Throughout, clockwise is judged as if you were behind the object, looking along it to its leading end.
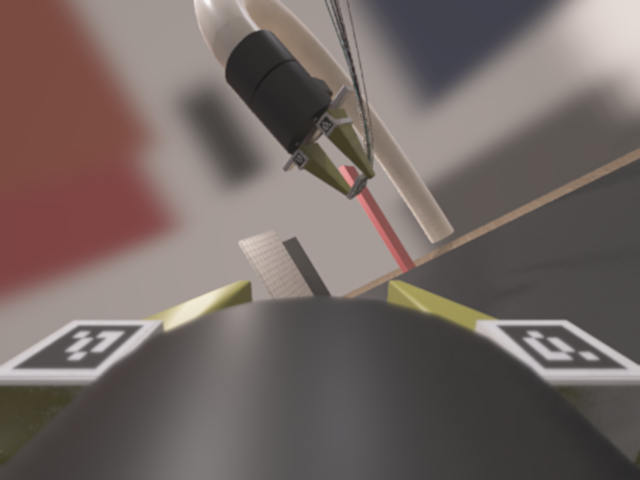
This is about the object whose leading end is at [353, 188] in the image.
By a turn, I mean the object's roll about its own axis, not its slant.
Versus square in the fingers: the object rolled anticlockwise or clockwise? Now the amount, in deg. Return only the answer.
Clockwise, 16 degrees

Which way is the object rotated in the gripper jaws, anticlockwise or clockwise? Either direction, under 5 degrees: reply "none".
Clockwise
